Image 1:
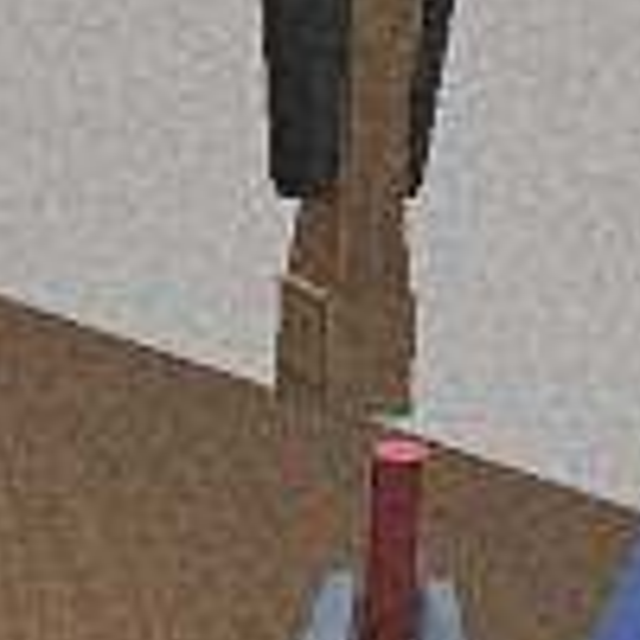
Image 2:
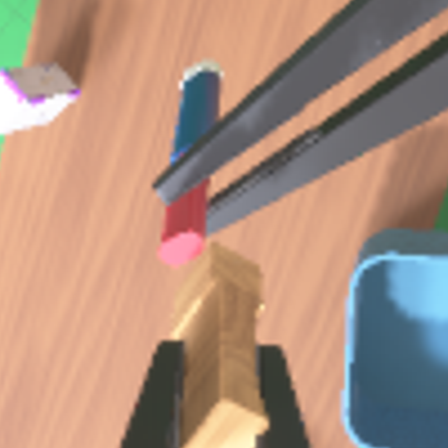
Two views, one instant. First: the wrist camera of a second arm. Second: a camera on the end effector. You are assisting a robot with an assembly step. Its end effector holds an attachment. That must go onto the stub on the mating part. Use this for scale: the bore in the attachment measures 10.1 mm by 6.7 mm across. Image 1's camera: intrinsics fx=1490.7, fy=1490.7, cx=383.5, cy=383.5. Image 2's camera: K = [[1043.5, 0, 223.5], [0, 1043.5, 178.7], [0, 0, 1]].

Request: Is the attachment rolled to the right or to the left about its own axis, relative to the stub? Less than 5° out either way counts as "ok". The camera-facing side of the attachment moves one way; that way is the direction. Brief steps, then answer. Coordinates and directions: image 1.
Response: Across its leading end, its midline runs from [295, 408] to [386, 403]
Matched to the stub, that would run from [292, 402] to [390, 408]
So it's rolled about 27° to the right
Answer: right
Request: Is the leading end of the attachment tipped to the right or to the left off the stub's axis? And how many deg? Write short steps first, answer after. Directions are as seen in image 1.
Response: Leading end at [341, 405]
30 mm back along its center line: [353, 143]
If it were straight, that would be at [358, 143]
The difference has a component of 4.2 px to the left
At about 8.98 px/mm, that's 4.2 / 8.98 = 0.5 mm
Its back end leans asin(0.5 / 30) = 1° that way, so its leading end points to the right
Answer: right, 1°
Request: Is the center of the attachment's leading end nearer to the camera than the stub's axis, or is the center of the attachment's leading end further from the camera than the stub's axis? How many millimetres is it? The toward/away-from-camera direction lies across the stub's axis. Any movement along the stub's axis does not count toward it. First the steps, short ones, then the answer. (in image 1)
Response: Image 1: leading end at [341, 405], stub at [399, 450]
Image 2: leading end at [217, 280], stub at [181, 248]
Let g be the gap along the axis, d the offset away from image 1's camera, and s the offset to the right in image 1
s ≈ -7.2 mm
In image 1 it looks 4.6 mm out along the axis: 0.97 g + 0.22 d = 4.6
In image 2 it looks 7.7 mm across the axis (right is positive): -0.76 d - 0.65 s = 7.7
Solving: g = 5.6 mm, d = -4.0 mm
Answer: nearer, 4.0 mm
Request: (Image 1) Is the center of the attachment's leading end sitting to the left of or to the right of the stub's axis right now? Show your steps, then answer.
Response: Leading end at [341, 405], stub at [399, 450]
Gap along the axis ≈ 5.7 mm
Pushed straight on, it lands at [338, 454]
Its miss has a component of 61.0 px to the left
Scale that way ≈ 8.52 px/mm
Offset = 61.0 / 8.52 = 7.2 mm
Answer: left
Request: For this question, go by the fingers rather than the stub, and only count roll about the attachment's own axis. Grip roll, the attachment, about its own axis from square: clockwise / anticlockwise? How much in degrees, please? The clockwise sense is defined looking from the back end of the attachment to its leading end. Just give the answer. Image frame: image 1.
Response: clockwise, 30°
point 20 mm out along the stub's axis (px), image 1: [411, 283]
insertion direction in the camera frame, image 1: [-0.07, 0.98, 0.18]
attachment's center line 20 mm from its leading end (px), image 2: [217, 339]
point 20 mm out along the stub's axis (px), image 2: [174, 304]
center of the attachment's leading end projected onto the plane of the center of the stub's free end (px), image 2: [218, 265]
